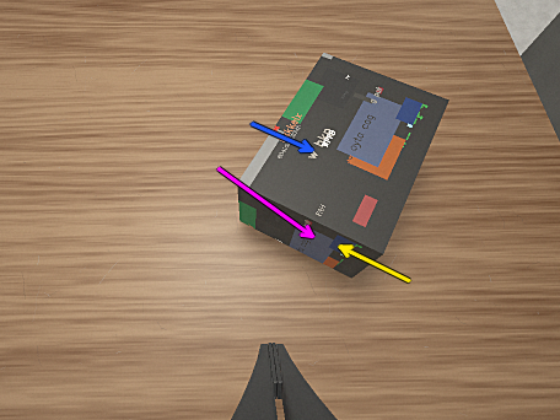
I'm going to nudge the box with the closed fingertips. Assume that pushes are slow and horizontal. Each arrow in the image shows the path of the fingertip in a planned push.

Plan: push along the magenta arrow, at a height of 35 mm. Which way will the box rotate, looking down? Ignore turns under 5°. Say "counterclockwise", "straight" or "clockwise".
counterclockwise
